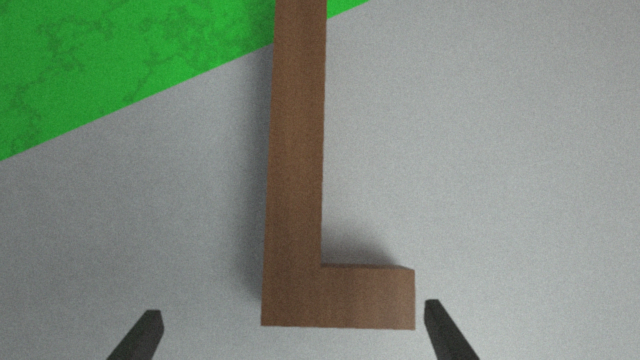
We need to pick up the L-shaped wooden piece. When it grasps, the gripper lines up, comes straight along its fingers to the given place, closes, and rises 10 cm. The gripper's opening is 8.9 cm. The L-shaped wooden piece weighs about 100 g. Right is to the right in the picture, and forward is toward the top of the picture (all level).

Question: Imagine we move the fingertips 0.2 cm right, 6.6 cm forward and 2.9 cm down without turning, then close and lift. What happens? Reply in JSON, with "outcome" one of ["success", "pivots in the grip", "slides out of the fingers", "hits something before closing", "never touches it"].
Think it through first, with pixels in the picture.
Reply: Open fingertips: (202, 150) and (404, 143)
Their height above the table: 4.1 cm
Way in: clear.
Between the pads: nothing. They close 0.6 cm short of it.
Answer: {"outcome": "never touches it"}
